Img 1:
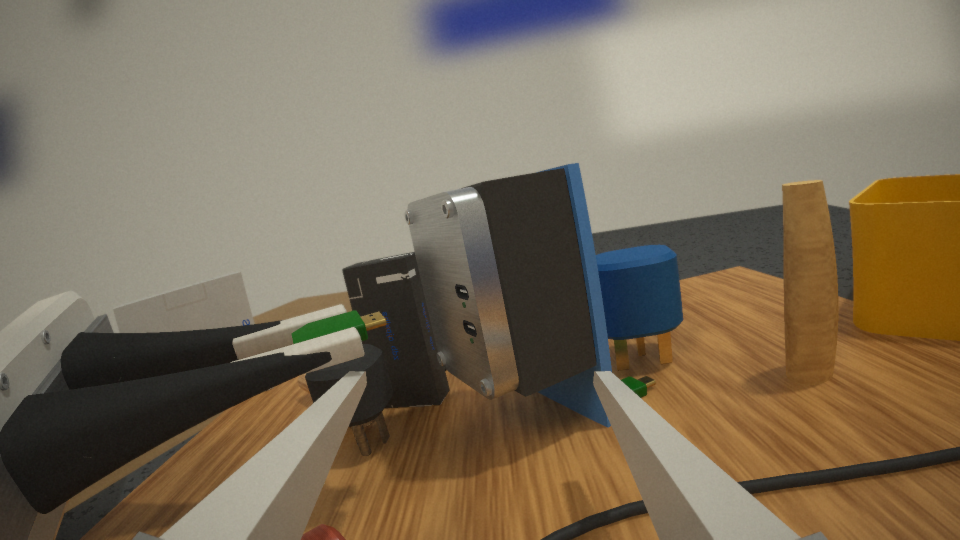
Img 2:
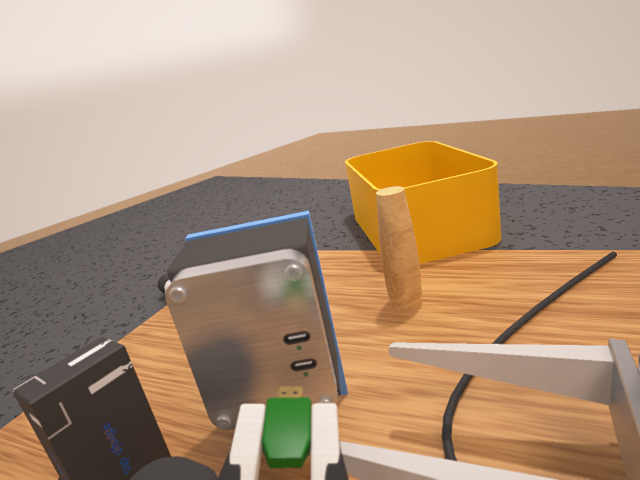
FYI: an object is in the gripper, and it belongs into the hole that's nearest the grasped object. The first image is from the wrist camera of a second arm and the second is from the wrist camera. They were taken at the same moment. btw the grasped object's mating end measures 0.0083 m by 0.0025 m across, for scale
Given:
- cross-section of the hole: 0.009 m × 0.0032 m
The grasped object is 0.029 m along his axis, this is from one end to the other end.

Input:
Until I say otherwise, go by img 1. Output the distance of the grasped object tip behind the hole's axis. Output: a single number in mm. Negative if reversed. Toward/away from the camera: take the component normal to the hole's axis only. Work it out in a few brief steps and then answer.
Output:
Img 1: tip at (383, 318), hole at (461, 292)
Img 2: tip at (290, 389), hole at (296, 337)
Let g be the gap along the axis, d the offset away from img 1's camera, and s the offset downward in img 1
s ≈ 1.0 mm
In img 1 it looks 26.0 mm out along the axis: 0.94 g + 0.35 d = 26.0
In img 2 it looks -1.4 mm across the axis (right is positive): -0.9 d + 0.44 s = -1.4
Solving: g = 26.9 mm, d = 2.0 mm
Answer: 2.0

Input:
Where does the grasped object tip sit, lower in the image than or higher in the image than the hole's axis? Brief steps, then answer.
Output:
Tip at (383, 318), hole at (461, 292)
Gap along the axis ≈ 27.0 mm
Pushed straight in, it lands at (460, 295)
Its miss has a component of 3.0 px toward the bottom of the picture
Scale that way ≈ 3.03 px/mm
Offset = 3.0 / 3.03 = 1.0 mm
Answer: lower

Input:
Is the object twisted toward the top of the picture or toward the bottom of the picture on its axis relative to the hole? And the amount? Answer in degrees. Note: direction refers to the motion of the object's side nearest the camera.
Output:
11° down

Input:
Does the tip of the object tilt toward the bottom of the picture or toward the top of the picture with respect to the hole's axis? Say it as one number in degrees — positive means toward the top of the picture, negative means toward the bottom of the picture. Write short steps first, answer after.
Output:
Tip at (383, 318)
20 mm back along its center line: (322, 335)
If it were straight, that would be at (322, 335)
The difference has a component of 0.0 px toward the top of the picture
At about 3.29 px/mm, that's 0.0 / 3.29 = 0.0 mm
Its tail end leans asin(0.0 / 20) = 0° that way
Answer: 0

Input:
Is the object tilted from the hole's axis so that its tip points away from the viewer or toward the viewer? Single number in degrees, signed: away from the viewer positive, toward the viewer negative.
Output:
0

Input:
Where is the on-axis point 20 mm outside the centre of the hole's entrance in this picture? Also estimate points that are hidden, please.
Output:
(404, 308)

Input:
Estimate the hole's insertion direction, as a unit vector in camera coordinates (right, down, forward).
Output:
[0.88, -0.24, 0.40]

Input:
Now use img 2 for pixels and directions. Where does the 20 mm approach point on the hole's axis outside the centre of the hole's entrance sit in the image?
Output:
(295, 371)

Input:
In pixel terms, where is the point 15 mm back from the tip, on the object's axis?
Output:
(287, 423)

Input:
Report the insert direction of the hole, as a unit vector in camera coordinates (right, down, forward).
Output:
[-0.02, -0.35, 0.94]

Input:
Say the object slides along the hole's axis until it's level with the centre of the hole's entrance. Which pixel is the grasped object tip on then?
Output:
(293, 341)

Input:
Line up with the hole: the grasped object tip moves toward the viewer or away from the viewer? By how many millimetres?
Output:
1.8 mm toward

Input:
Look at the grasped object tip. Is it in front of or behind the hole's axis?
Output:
behind
